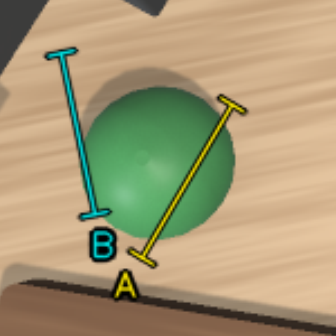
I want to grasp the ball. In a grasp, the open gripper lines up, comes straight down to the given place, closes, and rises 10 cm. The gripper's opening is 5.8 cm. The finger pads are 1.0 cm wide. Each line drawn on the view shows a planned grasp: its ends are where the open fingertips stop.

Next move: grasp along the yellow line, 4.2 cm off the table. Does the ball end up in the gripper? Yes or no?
No
